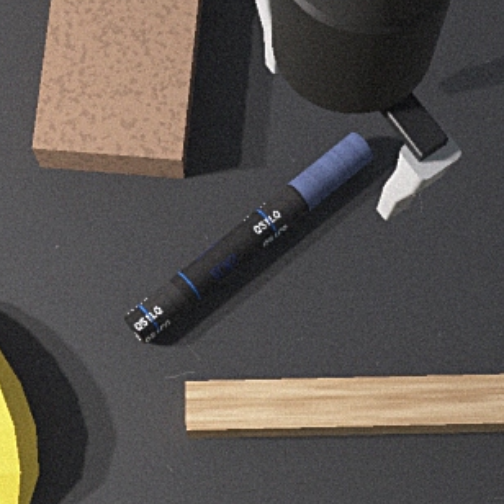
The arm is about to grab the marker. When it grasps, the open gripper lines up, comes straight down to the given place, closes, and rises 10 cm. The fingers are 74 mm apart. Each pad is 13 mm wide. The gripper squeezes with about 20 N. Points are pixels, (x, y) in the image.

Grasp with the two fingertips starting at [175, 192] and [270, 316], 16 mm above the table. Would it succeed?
No.
